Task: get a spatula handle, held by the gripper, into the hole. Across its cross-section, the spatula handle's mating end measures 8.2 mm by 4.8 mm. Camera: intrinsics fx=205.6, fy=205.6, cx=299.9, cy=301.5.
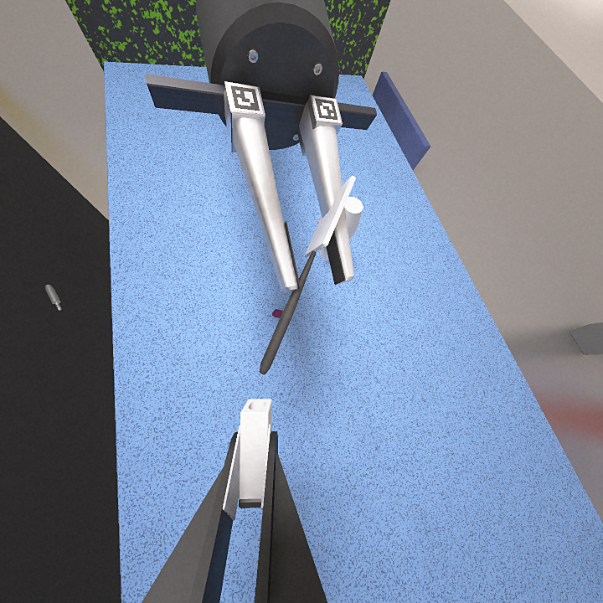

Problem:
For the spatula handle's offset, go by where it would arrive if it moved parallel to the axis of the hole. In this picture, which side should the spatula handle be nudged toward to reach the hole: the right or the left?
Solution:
It should be nudged toward the left.
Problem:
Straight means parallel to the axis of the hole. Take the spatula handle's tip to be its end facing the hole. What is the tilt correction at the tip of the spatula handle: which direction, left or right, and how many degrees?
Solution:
Right, 23°
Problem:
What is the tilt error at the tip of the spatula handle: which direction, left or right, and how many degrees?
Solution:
Left, 23°
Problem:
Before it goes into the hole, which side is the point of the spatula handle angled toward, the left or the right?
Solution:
It's angled toward the left.
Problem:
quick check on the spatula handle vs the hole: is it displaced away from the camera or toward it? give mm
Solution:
away from the camera, 5 mm
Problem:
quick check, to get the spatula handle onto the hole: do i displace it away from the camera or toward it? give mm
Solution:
toward the camera, 5 mm
